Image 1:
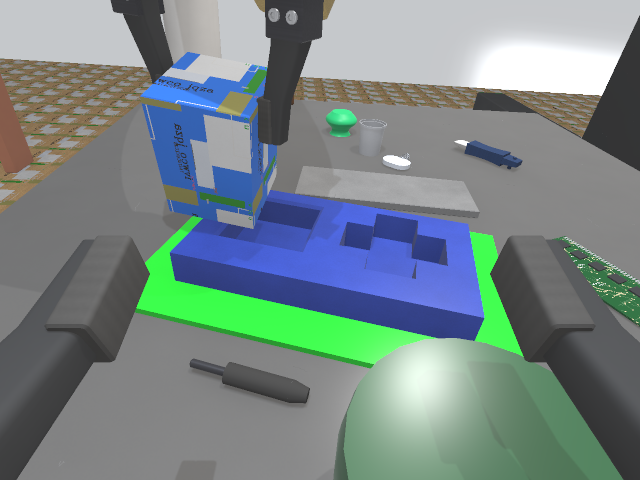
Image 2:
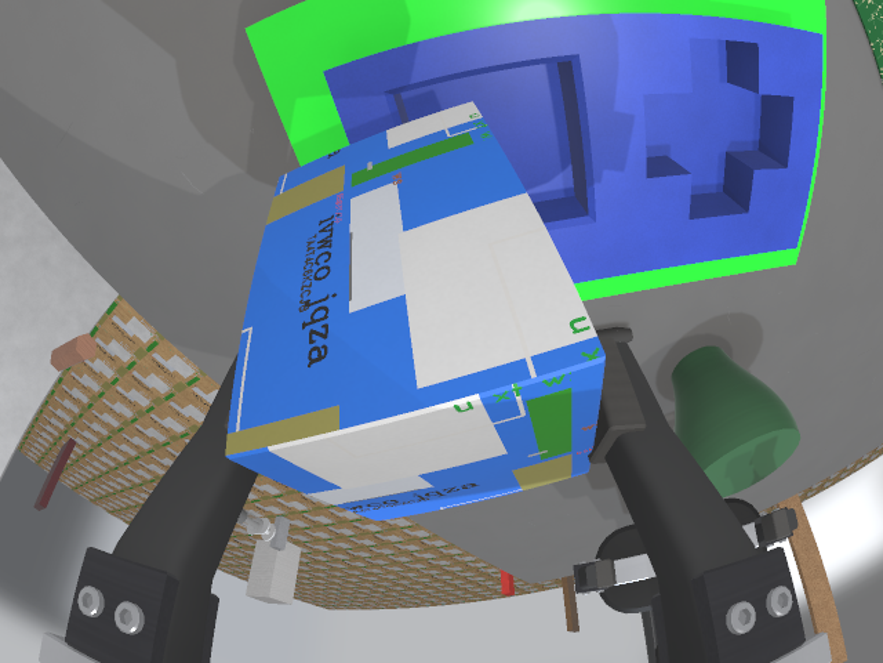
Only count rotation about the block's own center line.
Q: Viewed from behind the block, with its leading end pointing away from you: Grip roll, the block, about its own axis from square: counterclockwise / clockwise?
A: Counterclockwise
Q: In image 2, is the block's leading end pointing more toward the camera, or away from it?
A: Away
